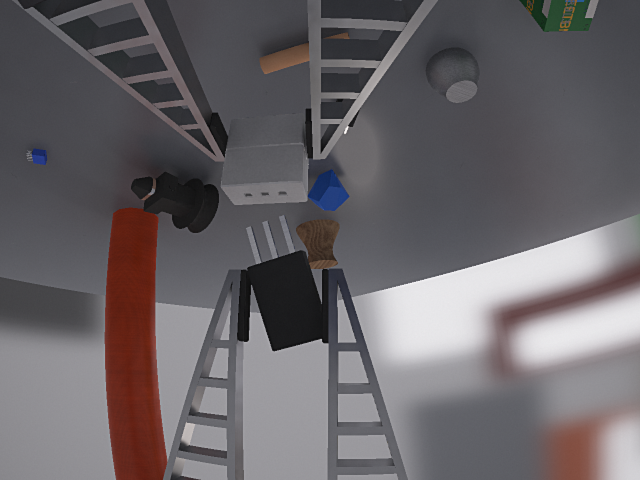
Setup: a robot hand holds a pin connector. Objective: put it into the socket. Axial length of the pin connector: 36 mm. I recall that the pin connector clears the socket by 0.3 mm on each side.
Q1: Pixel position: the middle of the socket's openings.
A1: (264, 194)
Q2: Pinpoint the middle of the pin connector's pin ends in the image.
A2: (265, 221)
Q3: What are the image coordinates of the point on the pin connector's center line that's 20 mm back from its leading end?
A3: (285, 289)
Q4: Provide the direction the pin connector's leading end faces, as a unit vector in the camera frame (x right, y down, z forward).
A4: [-0.30, -0.95, 0.11]
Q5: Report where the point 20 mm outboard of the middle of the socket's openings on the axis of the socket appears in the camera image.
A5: (260, 262)
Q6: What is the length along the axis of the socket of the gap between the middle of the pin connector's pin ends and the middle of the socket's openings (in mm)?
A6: 7 mm
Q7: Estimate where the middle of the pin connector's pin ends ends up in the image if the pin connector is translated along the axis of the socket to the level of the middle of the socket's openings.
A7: (267, 199)
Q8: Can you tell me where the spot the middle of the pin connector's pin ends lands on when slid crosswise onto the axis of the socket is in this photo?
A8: (263, 217)
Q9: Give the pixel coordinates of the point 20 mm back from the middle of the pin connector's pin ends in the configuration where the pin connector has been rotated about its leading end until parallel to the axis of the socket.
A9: (261, 291)
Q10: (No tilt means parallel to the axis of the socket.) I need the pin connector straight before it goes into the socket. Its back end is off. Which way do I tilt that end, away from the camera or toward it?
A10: Toward the camera.
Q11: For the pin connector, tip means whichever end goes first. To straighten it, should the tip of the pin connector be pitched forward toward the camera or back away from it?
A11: The tip should be pitched back away from the camera.
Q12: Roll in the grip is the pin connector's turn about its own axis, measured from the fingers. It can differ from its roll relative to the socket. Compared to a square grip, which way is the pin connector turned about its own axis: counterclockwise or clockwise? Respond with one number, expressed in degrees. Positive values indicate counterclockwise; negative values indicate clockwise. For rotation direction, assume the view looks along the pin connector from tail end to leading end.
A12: 2
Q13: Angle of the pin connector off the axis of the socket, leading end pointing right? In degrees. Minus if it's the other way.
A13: -19
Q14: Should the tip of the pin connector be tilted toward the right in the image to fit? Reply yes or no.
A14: yes
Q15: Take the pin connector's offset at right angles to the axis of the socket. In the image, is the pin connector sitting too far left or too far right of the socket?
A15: Right
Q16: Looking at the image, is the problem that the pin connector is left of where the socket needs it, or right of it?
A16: It's right of it.
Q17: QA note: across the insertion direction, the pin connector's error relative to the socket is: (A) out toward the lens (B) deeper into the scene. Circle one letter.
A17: B
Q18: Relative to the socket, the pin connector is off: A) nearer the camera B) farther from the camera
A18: B
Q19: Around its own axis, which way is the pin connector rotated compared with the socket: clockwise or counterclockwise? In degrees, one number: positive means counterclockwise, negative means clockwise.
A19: 4
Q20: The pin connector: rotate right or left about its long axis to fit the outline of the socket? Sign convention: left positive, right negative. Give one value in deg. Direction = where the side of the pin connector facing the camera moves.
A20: -4
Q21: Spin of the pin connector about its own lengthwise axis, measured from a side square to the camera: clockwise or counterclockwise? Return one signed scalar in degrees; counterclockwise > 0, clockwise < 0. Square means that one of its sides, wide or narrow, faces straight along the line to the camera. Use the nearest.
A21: 13
